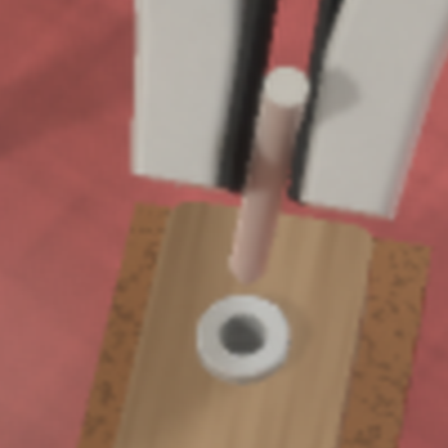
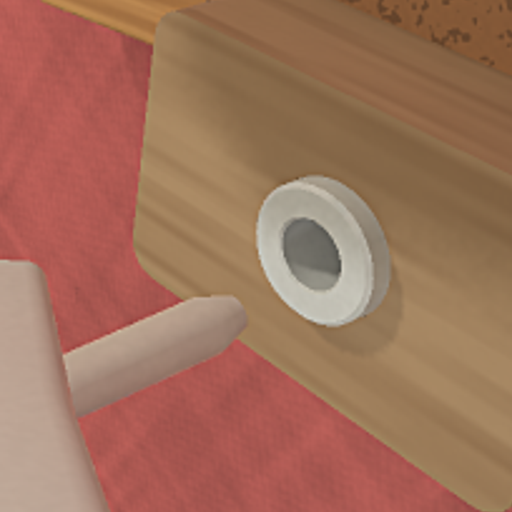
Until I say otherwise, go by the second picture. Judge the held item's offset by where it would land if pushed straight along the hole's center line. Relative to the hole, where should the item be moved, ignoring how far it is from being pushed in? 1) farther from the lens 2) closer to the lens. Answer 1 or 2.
1
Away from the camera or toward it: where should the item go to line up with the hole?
Away from it
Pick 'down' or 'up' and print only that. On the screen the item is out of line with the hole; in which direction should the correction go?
up
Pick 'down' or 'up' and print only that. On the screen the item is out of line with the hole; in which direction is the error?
down
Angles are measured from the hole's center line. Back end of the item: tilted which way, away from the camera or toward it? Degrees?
Away from the camera, 9°
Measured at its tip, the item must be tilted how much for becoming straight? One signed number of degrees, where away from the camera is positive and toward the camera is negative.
+9°
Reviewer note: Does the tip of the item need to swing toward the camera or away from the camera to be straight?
The tip needs to swing 9° away from the camera.
